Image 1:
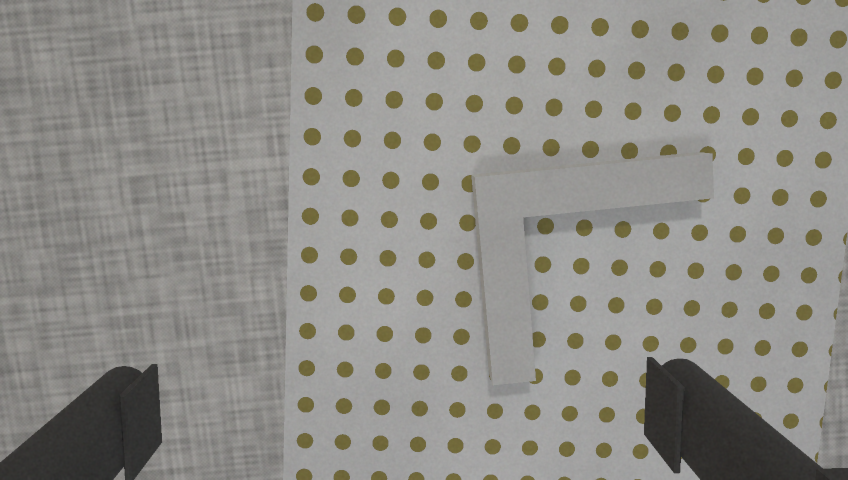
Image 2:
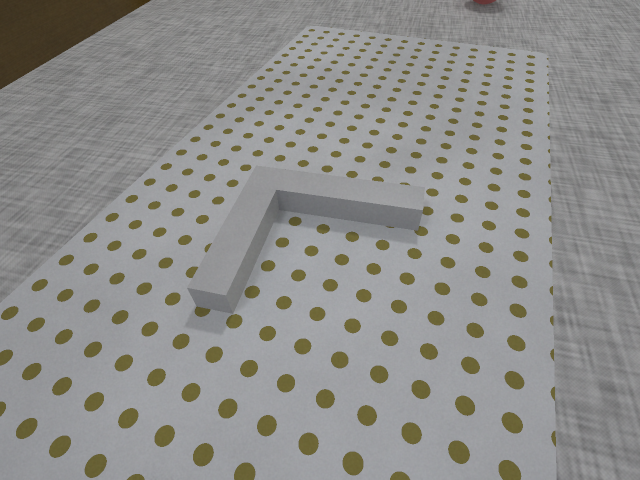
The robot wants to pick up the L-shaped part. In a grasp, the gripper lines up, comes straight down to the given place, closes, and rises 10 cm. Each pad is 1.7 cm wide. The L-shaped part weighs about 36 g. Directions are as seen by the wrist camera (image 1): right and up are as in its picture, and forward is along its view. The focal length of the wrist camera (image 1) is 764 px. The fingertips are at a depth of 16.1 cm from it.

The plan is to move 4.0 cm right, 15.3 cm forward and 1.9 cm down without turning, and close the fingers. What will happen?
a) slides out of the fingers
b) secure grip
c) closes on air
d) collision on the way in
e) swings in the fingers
b

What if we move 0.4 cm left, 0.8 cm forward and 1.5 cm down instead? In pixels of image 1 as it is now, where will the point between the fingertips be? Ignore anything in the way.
(386, 461)

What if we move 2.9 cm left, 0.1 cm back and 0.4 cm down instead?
(266, 419)
